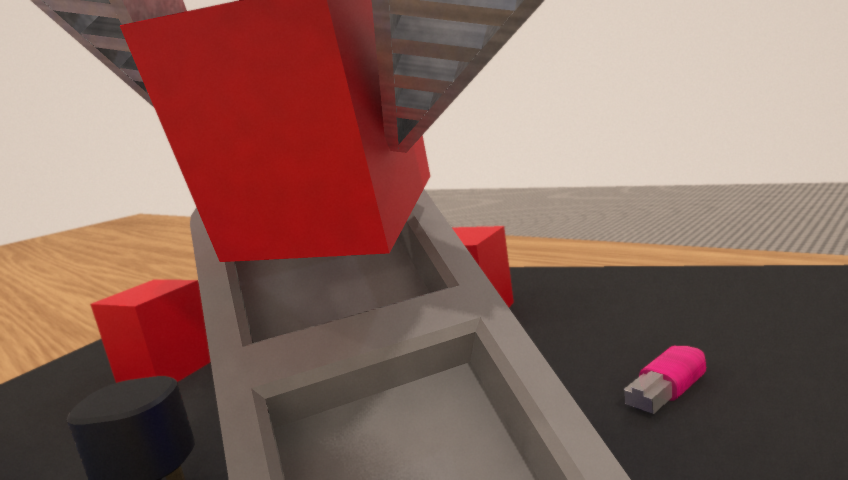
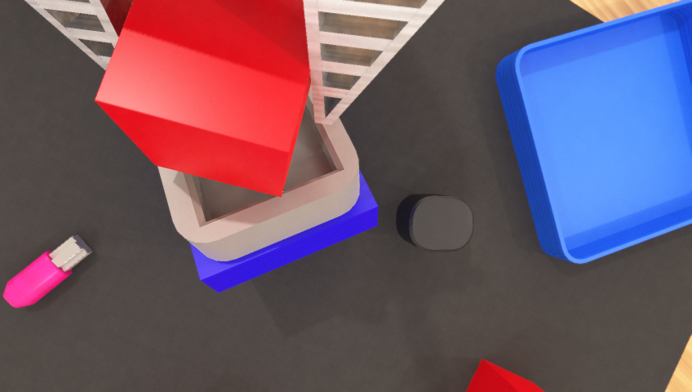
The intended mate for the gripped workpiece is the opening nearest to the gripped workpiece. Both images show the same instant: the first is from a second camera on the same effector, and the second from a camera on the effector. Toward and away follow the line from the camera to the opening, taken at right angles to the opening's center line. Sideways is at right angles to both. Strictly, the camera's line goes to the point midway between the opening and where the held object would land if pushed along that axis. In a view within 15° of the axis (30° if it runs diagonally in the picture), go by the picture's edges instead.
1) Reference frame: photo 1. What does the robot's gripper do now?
Tilt the gripped workpiece's tail end 10° right and 16° towards the camera, pivoting on its leading end. Twist it 35° counterclockwise, as seen from its tail end. Move the gripped workpiece 0.22 cm left. Then slide it straight in.
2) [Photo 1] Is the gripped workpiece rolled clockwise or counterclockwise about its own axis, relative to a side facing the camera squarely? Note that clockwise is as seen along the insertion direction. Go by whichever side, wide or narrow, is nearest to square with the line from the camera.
Clockwise
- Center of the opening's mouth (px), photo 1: (328, 244)
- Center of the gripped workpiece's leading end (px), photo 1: (334, 215)
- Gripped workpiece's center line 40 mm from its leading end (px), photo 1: (285, 48)
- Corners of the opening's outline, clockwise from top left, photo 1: (221, 210), (383, 178), (448, 282), (250, 337)
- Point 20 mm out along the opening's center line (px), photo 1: (321, 179)
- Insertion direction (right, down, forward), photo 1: [-0.05, 0.75, 0.66]
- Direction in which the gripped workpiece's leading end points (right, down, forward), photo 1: [0.18, 0.87, 0.46]
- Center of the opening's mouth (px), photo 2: (250, 138)
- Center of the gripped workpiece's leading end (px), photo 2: (236, 124)
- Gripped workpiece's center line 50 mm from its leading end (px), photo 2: (221, 44)
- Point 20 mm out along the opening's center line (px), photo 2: (234, 103)
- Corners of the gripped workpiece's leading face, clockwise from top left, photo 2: (193, 53), (310, 87), (281, 197), (155, 165)
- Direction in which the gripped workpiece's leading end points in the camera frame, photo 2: [-0.18, 0.19, 0.96]
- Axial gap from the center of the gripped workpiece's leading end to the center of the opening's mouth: 0.91 cm
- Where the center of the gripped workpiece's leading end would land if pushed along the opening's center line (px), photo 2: (244, 139)
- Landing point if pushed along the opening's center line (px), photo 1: (336, 243)
